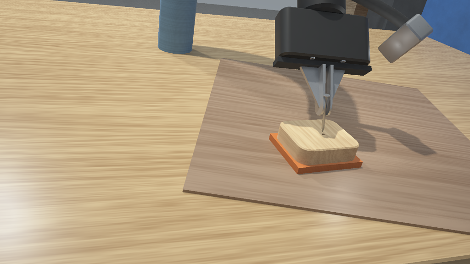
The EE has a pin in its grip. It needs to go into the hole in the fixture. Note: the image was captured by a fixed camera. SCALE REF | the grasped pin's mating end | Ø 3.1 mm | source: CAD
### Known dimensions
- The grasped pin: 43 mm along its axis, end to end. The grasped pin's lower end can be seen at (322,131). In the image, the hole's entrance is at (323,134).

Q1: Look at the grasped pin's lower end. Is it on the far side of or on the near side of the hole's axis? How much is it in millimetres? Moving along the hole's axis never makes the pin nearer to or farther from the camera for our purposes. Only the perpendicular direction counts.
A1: Hard to tell from this view: probably between 5.0 mm to the near side and 6.0 mm to the far side. A closer look or another angle would help.

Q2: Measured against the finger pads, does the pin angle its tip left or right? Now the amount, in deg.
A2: right, 10°

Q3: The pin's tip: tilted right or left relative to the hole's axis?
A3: right

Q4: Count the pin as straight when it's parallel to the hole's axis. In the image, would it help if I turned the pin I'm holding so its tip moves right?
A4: No

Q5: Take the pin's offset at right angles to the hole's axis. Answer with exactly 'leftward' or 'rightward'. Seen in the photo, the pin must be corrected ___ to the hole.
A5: rightward

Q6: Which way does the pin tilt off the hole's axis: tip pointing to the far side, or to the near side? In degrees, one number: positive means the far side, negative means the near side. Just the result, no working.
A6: 5
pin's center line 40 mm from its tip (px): (326,98)
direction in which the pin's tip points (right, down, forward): [0.02, 0.86, 0.51]
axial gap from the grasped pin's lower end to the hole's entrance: 1.1 mm
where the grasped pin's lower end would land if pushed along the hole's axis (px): (322,132)
